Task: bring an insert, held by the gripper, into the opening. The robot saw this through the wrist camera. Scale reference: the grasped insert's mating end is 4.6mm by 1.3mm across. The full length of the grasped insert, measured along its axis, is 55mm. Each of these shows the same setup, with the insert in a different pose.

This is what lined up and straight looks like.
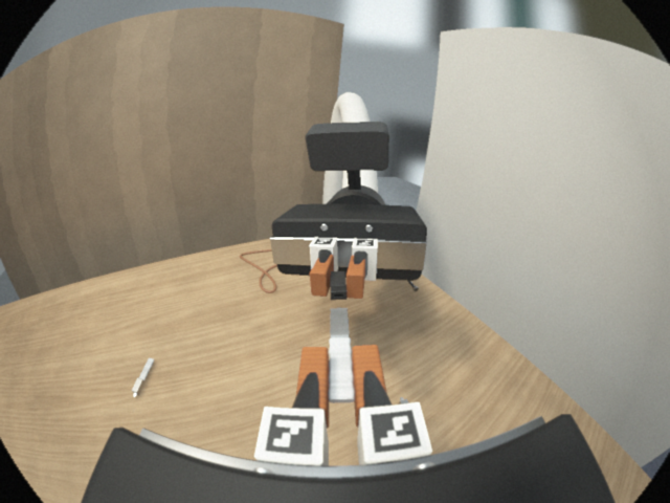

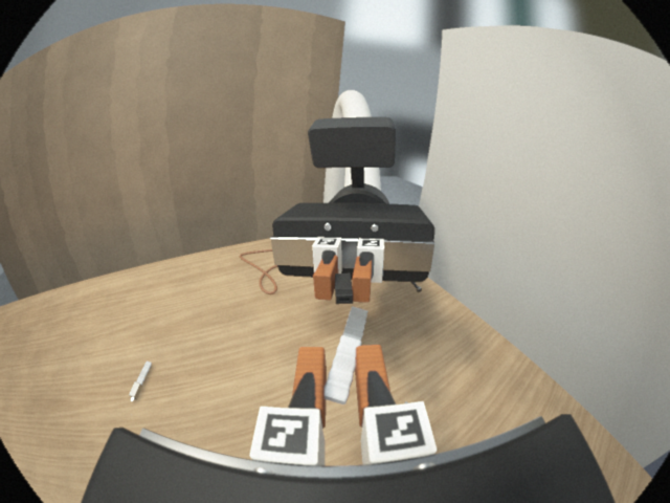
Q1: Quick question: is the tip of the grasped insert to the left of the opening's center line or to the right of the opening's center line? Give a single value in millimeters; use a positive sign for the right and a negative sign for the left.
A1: 7.5

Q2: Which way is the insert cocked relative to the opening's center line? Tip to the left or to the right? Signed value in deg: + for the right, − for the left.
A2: 14

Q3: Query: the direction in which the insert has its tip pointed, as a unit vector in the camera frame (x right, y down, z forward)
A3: [0.23, -0.42, 0.88]

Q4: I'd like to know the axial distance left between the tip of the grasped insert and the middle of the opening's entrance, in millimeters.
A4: 4.6 mm

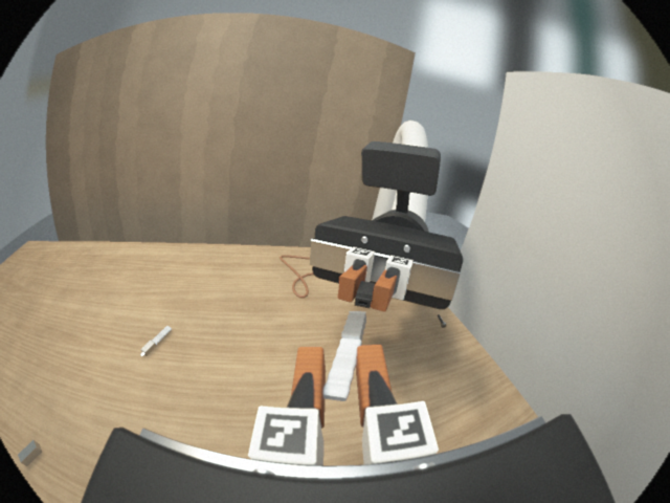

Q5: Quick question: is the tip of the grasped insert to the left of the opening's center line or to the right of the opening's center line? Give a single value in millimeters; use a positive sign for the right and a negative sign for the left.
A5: -0.5

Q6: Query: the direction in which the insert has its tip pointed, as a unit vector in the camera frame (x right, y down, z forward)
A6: [0.22, -0.36, 0.91]

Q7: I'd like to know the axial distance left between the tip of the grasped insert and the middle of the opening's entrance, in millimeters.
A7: 11.9 mm

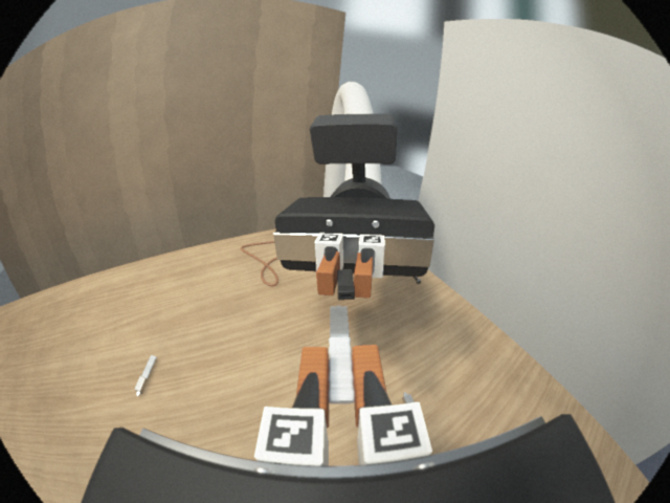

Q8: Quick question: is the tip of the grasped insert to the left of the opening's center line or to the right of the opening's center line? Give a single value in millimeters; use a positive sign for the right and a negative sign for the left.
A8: -4.4

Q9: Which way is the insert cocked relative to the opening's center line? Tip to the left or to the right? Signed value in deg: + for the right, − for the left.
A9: 0

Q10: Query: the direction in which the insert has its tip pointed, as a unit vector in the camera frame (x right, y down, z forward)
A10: [-0.02, -0.46, 0.89]

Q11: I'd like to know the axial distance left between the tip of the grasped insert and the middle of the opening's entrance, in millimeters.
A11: 8.6 mm

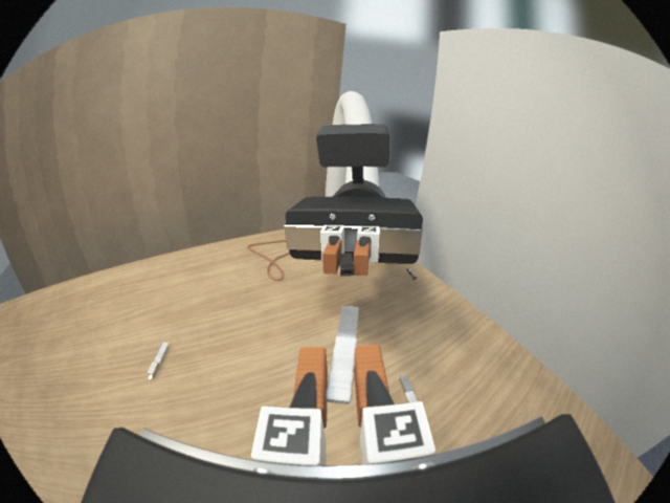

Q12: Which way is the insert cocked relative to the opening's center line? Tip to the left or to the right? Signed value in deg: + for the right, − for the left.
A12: 8

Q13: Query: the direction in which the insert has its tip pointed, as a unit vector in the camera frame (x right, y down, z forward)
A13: [0.12, -0.45, 0.88]

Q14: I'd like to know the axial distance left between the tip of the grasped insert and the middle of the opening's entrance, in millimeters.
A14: 39.6 mm

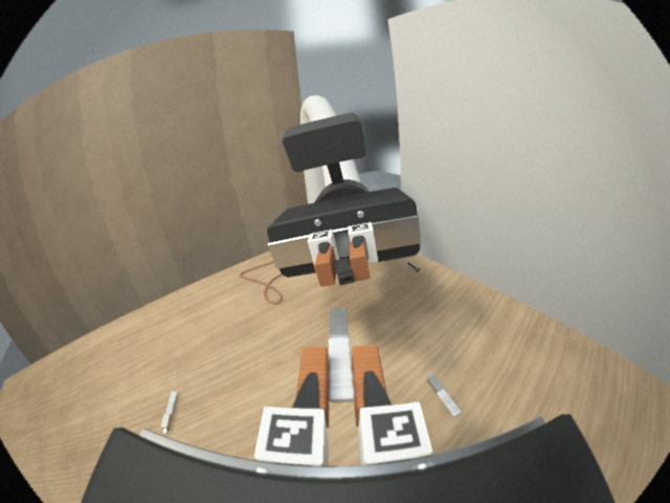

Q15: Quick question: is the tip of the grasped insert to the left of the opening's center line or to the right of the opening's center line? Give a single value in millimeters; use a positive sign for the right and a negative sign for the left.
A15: -8.5

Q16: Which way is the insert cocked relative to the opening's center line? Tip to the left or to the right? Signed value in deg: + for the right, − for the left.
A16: 5

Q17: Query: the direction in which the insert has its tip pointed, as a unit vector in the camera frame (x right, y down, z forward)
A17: [-0.03, -0.41, 0.91]

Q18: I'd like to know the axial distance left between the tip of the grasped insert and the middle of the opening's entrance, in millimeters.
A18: 17.5 mm

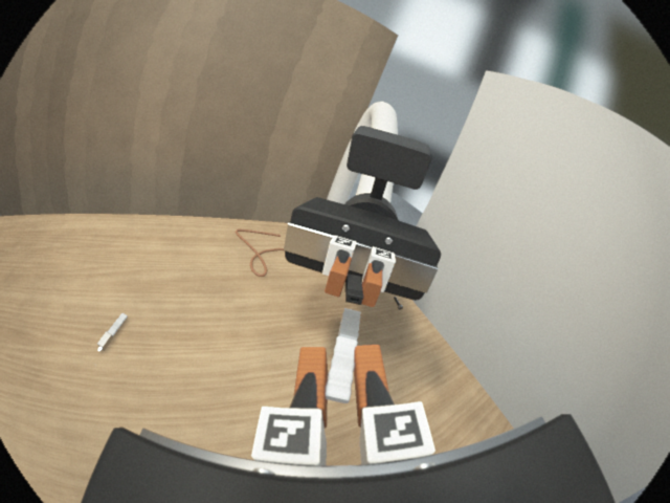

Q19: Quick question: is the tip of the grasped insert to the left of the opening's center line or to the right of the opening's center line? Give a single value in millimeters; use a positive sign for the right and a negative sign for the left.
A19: -1.8

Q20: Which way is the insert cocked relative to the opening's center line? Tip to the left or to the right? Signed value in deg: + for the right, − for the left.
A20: 7

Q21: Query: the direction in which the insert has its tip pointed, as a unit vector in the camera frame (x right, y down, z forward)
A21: [0.14, -0.39, 0.91]

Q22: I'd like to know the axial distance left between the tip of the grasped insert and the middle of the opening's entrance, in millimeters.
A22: 10.5 mm

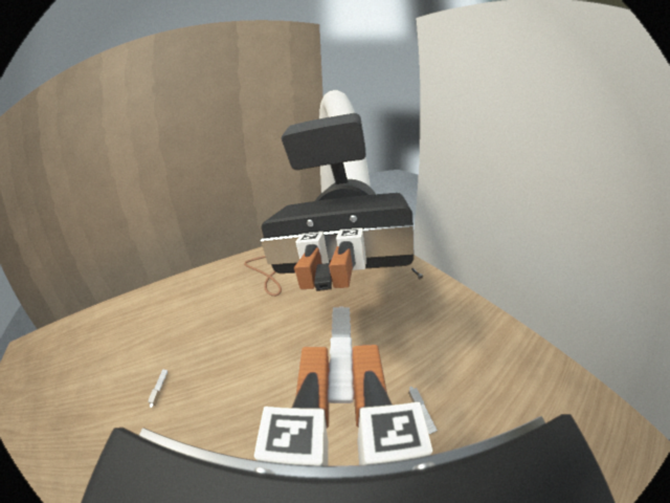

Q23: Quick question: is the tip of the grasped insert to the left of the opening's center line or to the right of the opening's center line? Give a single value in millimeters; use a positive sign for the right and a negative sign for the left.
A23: 10.0

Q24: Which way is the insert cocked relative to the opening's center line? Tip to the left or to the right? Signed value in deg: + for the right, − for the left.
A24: 2

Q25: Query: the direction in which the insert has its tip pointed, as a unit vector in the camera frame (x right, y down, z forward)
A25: [0.01, -0.44, 0.90]

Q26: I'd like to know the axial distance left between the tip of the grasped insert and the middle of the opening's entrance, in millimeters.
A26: 15.7 mm
